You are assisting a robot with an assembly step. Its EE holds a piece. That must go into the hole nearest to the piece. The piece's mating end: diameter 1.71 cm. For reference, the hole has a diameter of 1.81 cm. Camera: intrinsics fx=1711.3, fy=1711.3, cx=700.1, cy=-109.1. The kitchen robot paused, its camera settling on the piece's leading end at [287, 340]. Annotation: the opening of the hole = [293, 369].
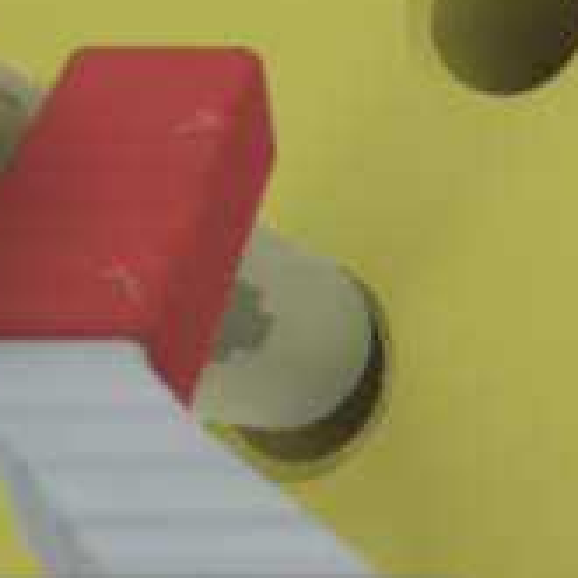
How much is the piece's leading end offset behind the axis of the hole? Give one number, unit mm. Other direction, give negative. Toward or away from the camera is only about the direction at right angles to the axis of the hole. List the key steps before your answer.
Tip at [287, 340], hole at [293, 369]
Gap along the axis ≈ 2.0 mm
Pushed straight in, it lands at [296, 342]
Its miss has a component of 1.9 px away from the viewer
Scale that way ≈ 8.92 px/mm
Offset = 1.9 / 8.92 = 0.2 mm
Answer: 0.2
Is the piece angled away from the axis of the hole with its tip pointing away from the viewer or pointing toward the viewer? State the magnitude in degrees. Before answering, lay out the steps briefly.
If it were straight, the piece would be seen about 27° from end-on
It's seen about 14° from end-on
Its tail end leans 27 - 14 = 13° toward the viewer, so its tip points away from the viewer
Answer: away, 13°
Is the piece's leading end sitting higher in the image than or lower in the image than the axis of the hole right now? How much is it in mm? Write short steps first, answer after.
Tip at [287, 340], hole at [293, 369]
Gap along the axis ≈ 2.0 mm
Pushed straight in, it lands at [296, 342]
Its miss has a component of 27.6 px toward the top of the picture
Scale that way ≈ 10.27 px/mm
Offset = 27.6 / 10.27 = 2.7 mm
Answer: higher, 2.7 mm
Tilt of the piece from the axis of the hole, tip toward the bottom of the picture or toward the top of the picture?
down
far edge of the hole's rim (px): [214, 359]
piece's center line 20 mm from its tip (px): [236, 322]
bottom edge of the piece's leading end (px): [272, 420]
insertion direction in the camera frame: [0.24, 0.31, 0.92]
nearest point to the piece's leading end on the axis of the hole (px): [284, 368]
